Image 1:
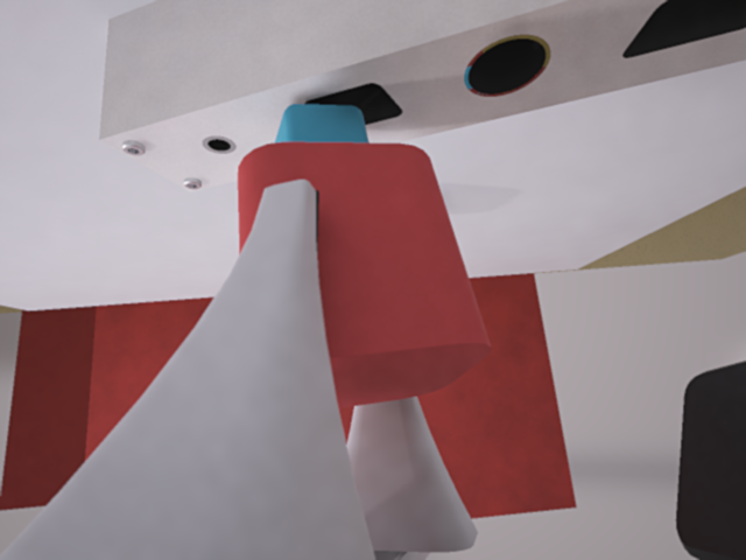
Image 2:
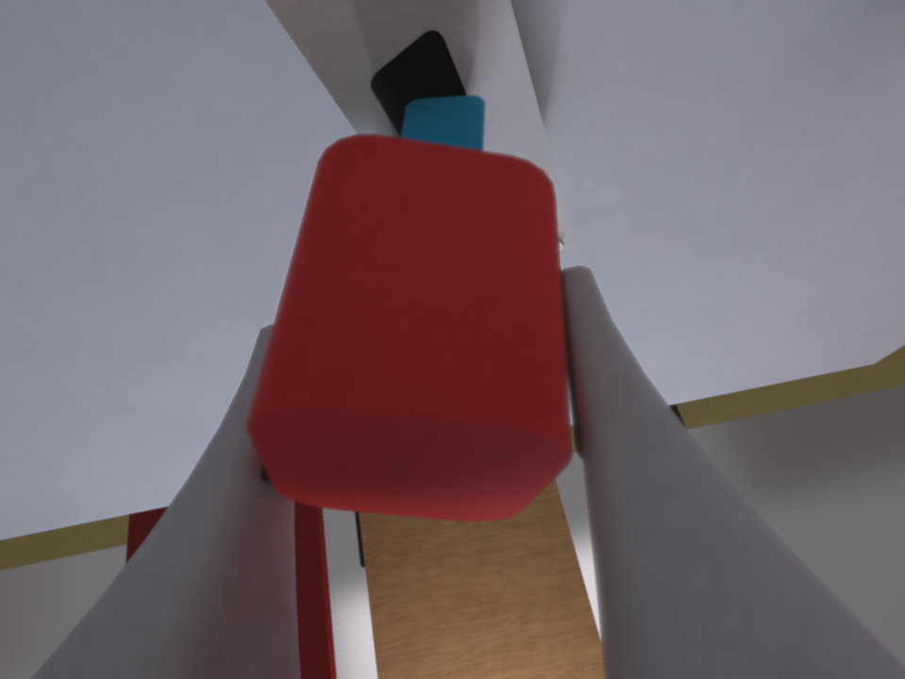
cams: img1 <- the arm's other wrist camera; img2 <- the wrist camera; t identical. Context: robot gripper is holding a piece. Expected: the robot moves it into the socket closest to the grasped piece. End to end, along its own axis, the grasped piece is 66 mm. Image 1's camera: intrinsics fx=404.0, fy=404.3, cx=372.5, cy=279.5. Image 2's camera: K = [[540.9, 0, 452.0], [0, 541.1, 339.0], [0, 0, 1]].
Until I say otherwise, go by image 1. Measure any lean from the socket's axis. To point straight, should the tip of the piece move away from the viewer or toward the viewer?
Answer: toward
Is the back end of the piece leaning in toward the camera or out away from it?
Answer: toward
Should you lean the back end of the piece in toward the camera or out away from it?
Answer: away
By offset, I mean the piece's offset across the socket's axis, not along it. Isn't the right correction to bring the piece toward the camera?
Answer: Yes
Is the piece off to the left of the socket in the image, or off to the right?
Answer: It's off to the left.
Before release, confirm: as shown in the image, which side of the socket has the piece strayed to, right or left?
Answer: Left
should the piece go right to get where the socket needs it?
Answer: yes
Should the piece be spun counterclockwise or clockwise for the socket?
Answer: Counterclockwise
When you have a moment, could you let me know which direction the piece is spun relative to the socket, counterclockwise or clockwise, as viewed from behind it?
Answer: Clockwise
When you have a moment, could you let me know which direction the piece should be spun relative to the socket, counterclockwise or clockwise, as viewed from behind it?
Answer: Counterclockwise
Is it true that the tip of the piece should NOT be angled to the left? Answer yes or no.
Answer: yes
